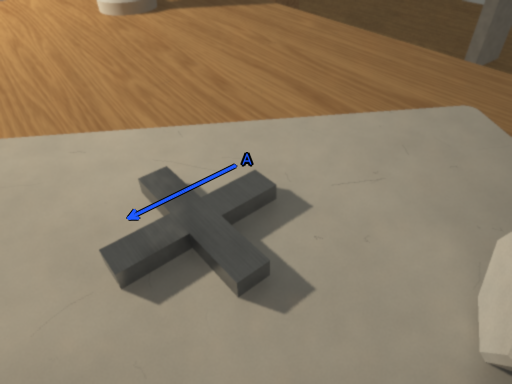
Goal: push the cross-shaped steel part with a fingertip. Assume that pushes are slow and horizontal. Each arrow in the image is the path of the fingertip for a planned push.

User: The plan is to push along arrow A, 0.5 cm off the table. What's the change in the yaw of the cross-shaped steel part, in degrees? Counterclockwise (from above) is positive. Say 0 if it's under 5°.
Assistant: 44

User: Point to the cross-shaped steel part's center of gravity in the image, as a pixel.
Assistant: (196, 221)
